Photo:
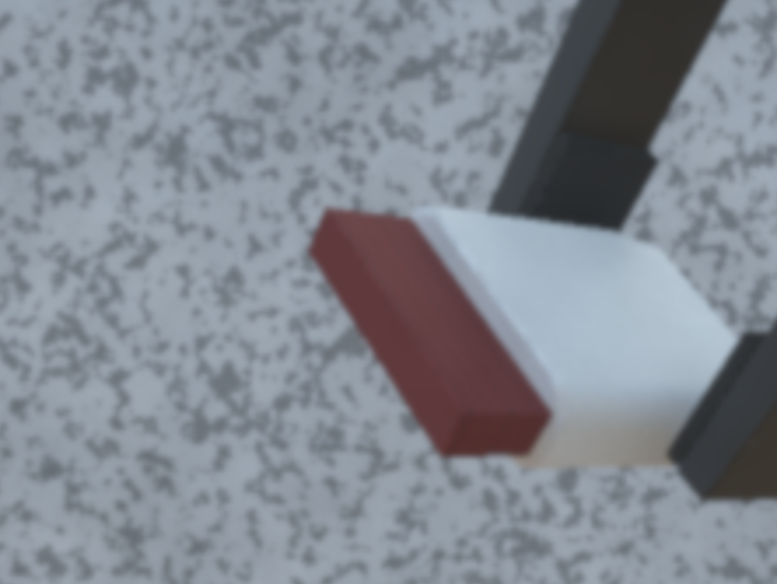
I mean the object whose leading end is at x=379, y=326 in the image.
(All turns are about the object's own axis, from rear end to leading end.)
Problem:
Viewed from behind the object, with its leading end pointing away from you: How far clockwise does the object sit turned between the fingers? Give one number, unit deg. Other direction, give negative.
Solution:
-2.5

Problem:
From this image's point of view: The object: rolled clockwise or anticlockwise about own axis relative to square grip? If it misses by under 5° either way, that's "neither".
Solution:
neither
